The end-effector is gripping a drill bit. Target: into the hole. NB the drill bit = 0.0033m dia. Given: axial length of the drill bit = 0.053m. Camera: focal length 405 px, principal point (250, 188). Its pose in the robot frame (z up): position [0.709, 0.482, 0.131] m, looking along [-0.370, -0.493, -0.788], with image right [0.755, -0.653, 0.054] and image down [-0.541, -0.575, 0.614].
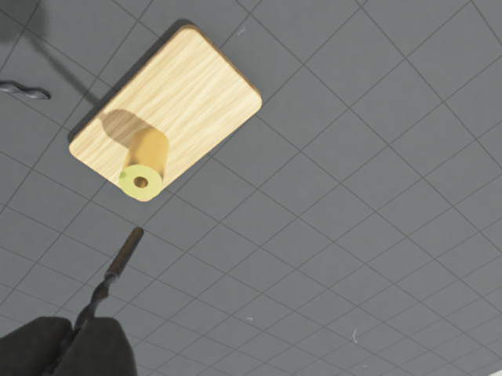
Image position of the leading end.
(138, 231)
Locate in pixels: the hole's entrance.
(140, 182)
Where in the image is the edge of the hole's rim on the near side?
(142, 176)
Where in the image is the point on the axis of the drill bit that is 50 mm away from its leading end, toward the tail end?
(58, 365)
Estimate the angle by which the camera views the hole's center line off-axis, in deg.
39°
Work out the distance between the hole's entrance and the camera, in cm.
13.2 cm
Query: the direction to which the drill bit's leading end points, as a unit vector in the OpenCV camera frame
[0.01, -0.35, 0.94]
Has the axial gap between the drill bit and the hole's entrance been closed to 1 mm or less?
no
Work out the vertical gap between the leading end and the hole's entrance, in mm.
18.9 mm
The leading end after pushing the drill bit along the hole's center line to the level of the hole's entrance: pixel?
(148, 190)
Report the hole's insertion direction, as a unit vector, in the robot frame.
[0.00, 0.00, -1.00]
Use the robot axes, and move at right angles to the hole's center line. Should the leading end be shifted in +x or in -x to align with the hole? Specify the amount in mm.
+x, 0.6 mm
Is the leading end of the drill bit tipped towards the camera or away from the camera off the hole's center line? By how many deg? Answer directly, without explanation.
away, 15°
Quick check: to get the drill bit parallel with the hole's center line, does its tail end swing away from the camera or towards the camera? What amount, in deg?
away, 15°
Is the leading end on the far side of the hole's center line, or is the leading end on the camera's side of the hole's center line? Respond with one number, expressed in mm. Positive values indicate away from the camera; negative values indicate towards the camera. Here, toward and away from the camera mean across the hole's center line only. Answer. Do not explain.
2.3
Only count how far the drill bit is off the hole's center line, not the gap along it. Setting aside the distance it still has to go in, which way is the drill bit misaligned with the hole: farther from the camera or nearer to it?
Farther
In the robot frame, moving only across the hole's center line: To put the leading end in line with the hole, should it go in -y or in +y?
+y
